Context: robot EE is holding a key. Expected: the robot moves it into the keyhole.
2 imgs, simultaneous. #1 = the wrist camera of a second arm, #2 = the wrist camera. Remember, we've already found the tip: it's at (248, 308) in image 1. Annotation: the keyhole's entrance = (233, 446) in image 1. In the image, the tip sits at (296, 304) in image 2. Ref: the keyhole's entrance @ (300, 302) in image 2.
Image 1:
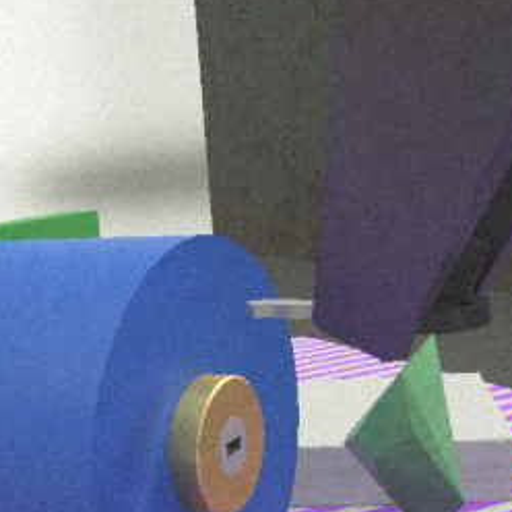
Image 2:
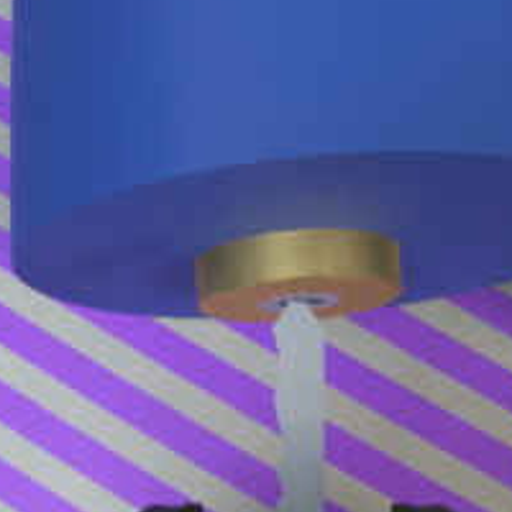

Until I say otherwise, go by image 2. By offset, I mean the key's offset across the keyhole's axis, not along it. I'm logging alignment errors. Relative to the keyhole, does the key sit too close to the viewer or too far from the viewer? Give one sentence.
It sits too close to the viewer.
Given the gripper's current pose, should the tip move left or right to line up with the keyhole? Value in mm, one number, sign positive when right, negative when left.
0.5
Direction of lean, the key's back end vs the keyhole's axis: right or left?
left
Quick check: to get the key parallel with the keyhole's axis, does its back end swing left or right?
right
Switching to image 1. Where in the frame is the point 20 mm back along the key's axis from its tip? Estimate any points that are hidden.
(339, 310)
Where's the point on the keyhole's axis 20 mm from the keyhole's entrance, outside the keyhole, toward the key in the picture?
(322, 454)
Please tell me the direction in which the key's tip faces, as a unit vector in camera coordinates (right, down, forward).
[-0.83, -0.06, 0.56]
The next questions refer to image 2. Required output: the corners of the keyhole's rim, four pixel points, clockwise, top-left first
(278, 302), (322, 298), (322, 302), (279, 306)
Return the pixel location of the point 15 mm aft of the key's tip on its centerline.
(296, 435)
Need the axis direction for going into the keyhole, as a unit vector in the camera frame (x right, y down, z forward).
[-0.08, -0.97, 0.23]
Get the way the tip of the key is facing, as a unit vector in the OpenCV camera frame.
[0.00, -0.97, 0.23]
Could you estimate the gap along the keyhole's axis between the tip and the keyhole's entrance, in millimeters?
6.3 mm
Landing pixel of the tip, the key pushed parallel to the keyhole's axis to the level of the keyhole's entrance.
(292, 252)
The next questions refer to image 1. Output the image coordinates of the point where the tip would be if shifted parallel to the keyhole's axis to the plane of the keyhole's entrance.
(220, 308)
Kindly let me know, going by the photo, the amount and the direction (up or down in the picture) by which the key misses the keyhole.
Up, 28.0 mm
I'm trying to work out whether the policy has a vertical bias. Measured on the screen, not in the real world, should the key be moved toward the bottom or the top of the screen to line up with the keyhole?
Bottom
